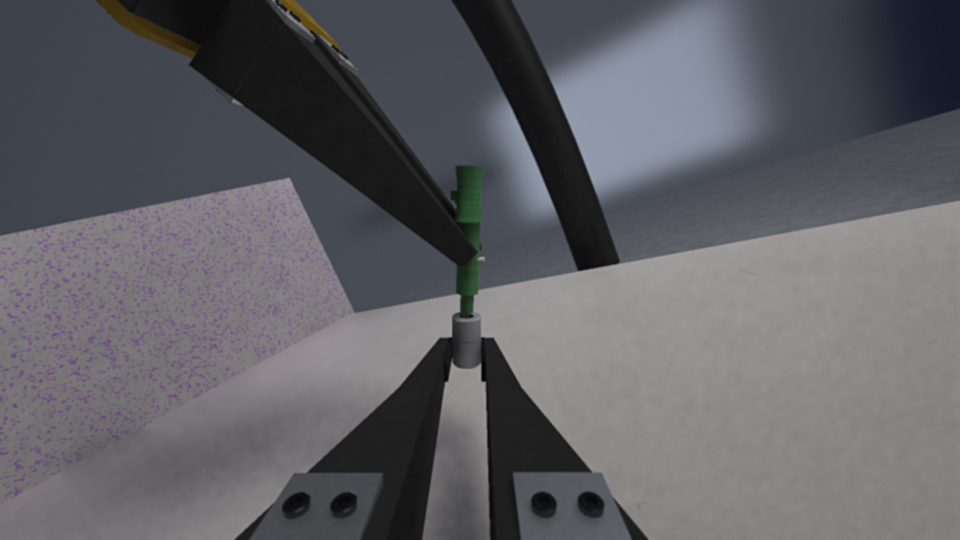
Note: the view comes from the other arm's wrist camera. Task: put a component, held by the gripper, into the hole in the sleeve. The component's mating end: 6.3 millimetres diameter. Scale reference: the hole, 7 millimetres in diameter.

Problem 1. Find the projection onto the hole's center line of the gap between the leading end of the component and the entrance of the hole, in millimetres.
2.5 mm

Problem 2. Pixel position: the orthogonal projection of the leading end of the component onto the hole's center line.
(466, 310)

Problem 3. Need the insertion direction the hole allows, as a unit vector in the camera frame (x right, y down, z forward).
[0.00, 0.97, 0.22]

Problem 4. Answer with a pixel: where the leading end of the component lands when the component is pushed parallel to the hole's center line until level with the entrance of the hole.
(466, 316)

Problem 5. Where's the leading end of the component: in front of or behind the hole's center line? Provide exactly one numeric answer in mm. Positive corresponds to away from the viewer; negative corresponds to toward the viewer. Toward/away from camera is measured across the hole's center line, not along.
-1.4

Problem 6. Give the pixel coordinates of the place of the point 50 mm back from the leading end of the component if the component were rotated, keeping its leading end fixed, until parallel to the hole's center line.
(465, 202)

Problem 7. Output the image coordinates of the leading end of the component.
(466, 311)

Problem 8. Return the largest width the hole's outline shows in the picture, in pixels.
15 px

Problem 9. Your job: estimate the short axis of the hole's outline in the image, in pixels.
5 px

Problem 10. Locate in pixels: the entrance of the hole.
(466, 315)

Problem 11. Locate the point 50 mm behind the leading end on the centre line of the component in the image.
(469, 202)

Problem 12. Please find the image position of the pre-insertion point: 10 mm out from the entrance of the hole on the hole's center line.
(466, 295)

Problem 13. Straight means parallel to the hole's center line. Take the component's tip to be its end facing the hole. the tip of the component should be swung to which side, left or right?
right

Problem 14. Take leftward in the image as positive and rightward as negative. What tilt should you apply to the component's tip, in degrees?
-2°

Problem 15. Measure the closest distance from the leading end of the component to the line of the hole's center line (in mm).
1.4 mm
